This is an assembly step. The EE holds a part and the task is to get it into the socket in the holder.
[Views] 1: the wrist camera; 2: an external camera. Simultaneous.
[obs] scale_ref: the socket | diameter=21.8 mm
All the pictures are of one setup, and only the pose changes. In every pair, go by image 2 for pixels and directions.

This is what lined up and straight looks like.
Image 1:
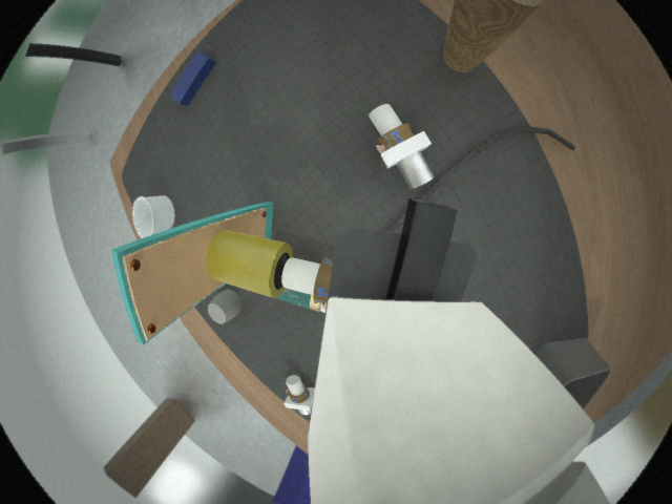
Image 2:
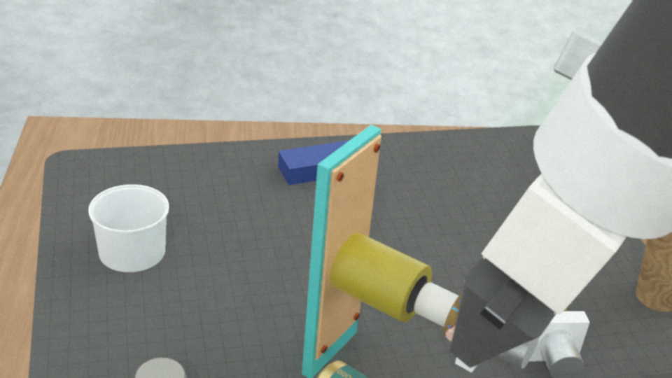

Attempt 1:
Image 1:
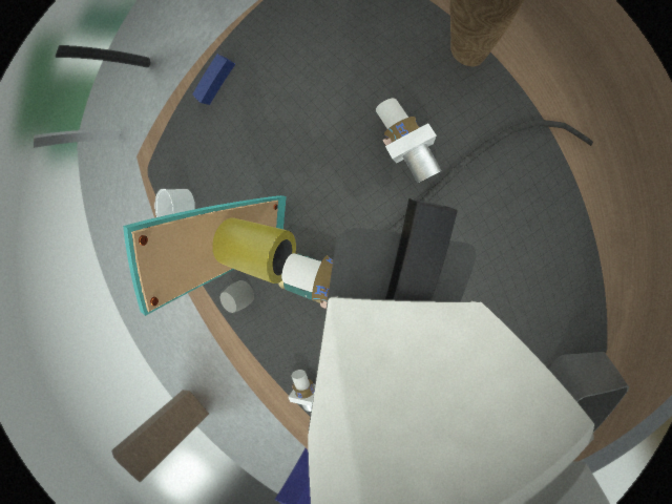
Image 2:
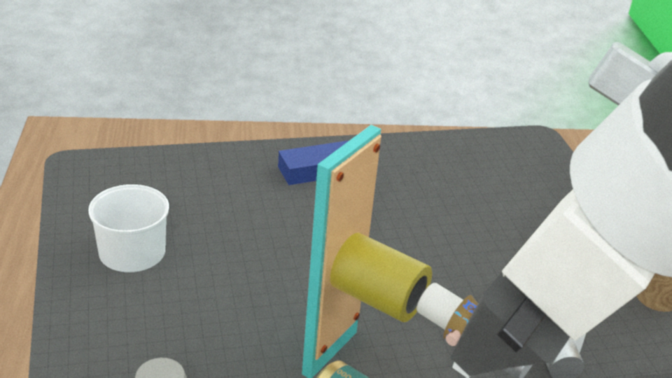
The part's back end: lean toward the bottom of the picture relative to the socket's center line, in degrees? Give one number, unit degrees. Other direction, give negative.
6.1

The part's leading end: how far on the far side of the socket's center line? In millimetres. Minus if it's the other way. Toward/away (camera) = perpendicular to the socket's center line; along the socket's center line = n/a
-6
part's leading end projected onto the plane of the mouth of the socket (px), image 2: (414, 291)
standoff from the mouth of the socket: 7 mm
